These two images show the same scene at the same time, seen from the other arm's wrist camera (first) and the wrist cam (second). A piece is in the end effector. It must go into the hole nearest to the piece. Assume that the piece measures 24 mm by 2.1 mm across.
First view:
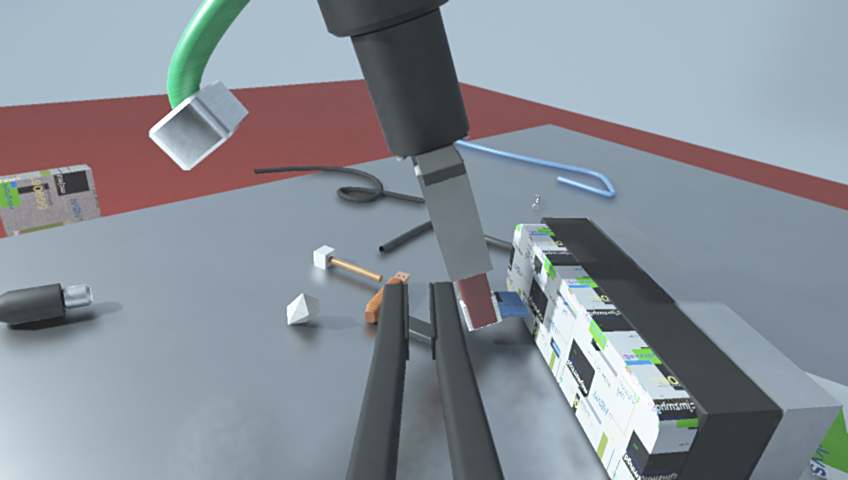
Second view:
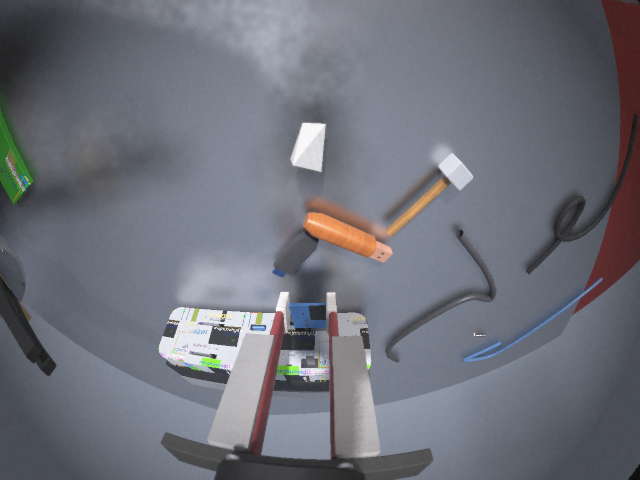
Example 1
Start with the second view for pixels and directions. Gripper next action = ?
It's lined up and straight, so push it straight in.
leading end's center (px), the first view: (522, 303)
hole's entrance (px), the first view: (529, 303)
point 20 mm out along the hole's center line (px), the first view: (498, 304)
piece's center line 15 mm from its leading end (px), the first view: (499, 304)
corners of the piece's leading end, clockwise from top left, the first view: (516, 291), (529, 313), (529, 316), (516, 294)
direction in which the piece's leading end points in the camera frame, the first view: [0.98, 0.01, 0.19]
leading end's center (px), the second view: (310, 326)
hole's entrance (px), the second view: (311, 329)
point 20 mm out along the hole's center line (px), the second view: (309, 316)
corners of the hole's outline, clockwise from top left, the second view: (295, 327), (327, 327), (327, 330), (294, 330)
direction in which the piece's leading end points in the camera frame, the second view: [0.07, 0.75, 0.66]
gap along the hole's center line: 0.43 cm
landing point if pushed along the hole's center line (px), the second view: (311, 329)
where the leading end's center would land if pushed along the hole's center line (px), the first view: (529, 303)
